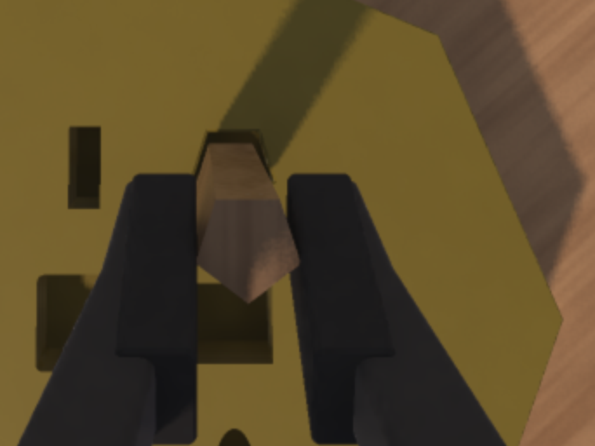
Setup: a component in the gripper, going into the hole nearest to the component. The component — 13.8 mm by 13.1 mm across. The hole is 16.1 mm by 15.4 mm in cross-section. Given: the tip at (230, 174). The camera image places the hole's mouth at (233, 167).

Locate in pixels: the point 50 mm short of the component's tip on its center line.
(241, 218)
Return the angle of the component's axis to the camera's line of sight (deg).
7 degrees
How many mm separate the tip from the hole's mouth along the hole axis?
Unclear from nearly end-on: probably 0 to 21 mm. A side view would help.
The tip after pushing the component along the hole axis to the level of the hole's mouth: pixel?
(230, 171)
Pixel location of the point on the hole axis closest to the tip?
(234, 170)
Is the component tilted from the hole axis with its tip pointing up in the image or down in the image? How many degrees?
0 degrees
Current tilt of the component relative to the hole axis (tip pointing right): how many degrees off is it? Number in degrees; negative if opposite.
0
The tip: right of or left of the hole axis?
left
